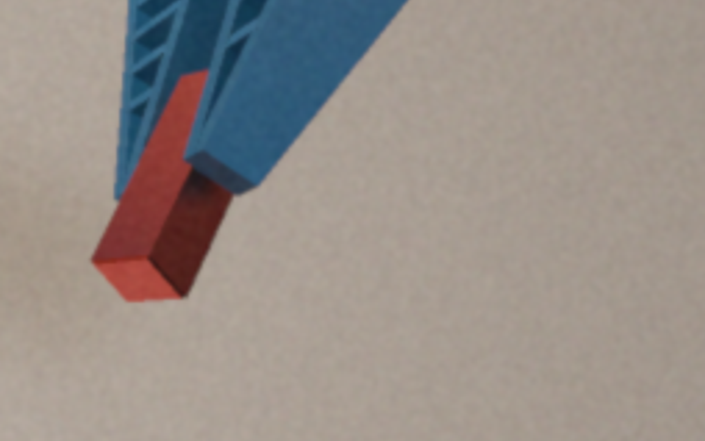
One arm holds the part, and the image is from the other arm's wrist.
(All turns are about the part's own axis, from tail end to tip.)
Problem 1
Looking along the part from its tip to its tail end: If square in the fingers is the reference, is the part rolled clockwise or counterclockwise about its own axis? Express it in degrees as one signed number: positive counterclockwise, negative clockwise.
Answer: -19

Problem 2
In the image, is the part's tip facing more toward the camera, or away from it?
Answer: toward

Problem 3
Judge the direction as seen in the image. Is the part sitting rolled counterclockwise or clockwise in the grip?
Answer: clockwise
